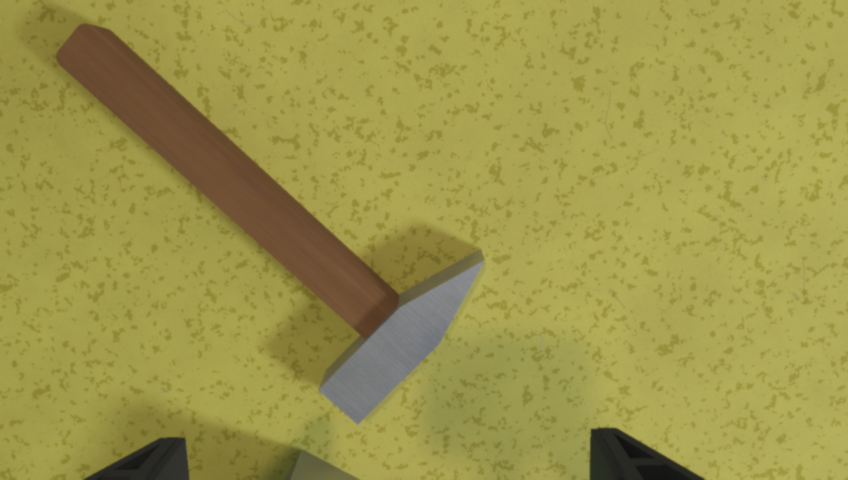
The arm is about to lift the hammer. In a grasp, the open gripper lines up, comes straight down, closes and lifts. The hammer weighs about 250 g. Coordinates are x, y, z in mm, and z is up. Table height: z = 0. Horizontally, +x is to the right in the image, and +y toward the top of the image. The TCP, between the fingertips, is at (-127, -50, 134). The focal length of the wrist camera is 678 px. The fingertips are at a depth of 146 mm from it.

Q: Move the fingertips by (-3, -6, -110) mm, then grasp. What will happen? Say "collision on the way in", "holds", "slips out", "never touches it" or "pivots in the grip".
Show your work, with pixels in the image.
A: Open fingertips: (283, 333) and (512, 327)
Their height above the table: 24 mm
Way in: clear.
Between the pads: nothing. They close 4 mm short of it.
Answer: never touches it
